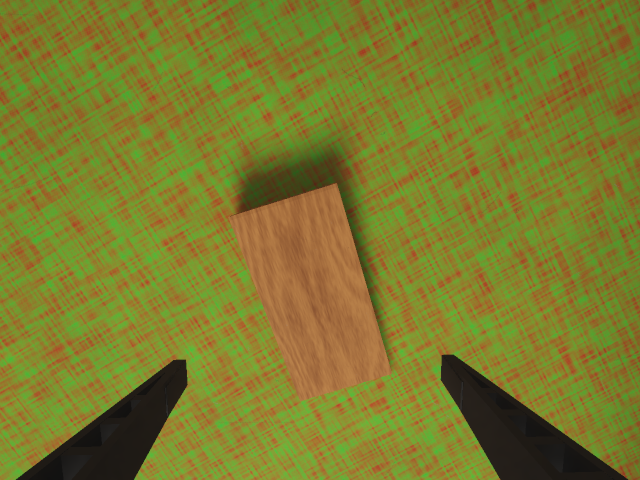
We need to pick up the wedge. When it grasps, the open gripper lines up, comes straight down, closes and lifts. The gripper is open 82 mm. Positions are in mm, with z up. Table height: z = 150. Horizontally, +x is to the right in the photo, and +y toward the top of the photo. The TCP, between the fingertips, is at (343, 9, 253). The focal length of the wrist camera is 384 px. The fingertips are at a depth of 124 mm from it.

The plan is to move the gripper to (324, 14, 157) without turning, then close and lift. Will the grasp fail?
Yes.

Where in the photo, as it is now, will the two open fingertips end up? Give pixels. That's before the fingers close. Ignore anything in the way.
(208, 281) and (353, 279)

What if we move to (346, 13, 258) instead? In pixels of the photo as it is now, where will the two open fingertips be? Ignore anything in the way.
(191, 371) and (457, 365)

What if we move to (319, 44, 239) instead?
(124, 257) and (365, 254)

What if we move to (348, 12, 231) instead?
(220, 337) and (437, 333)

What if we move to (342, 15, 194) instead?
(225, 299) and (399, 297)

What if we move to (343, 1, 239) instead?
(200, 373) and (427, 369)

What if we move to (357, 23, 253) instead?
(230, 330) and (488, 326)
